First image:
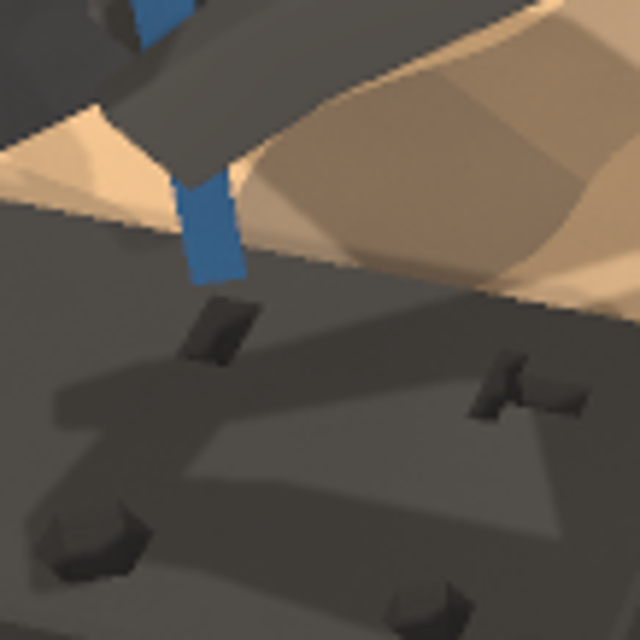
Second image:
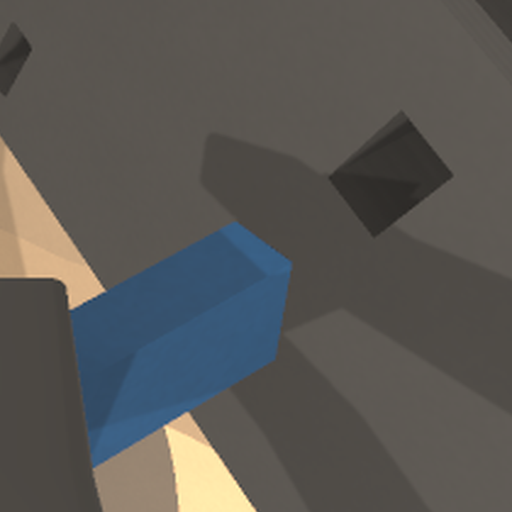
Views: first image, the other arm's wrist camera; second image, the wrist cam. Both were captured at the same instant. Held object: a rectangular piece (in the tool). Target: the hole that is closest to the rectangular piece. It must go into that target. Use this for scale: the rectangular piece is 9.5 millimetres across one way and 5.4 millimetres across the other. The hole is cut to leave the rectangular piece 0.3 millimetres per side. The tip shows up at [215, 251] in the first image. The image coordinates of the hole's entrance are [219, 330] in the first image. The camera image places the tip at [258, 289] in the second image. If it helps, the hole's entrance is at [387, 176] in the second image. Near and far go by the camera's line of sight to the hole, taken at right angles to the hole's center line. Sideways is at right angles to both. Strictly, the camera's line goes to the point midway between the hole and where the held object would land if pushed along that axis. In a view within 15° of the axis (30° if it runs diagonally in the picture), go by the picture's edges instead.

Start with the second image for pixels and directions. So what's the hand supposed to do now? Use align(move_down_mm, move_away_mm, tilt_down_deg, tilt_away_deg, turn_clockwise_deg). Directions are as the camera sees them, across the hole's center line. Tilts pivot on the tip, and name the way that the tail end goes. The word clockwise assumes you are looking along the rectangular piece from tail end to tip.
align(-2.5, -2.2, 0, -3, 28)
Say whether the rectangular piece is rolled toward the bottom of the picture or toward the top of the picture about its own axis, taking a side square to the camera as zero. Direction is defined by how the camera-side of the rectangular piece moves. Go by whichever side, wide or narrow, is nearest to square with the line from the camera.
up
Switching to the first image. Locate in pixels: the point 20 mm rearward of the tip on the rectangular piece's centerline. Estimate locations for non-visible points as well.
[184, 100]
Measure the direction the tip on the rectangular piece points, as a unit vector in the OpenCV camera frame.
[0.00, 0.65, 0.76]
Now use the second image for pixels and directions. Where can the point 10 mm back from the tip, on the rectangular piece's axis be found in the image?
[149, 351]
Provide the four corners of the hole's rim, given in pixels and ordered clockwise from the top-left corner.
[327, 177], [401, 109], [454, 175], [373, 238]
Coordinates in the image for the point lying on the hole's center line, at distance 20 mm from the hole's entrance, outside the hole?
[188, 286]
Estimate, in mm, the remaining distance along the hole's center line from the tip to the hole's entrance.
14 mm
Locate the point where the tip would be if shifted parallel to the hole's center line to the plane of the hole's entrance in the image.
[387, 215]
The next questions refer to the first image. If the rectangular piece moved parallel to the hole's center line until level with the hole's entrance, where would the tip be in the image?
[231, 350]
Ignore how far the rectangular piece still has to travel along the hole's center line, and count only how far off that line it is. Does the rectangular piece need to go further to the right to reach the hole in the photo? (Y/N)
N
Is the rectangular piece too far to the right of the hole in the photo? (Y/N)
Y
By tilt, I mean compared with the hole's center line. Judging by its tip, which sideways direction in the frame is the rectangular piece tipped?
Right
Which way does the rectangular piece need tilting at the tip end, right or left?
Left
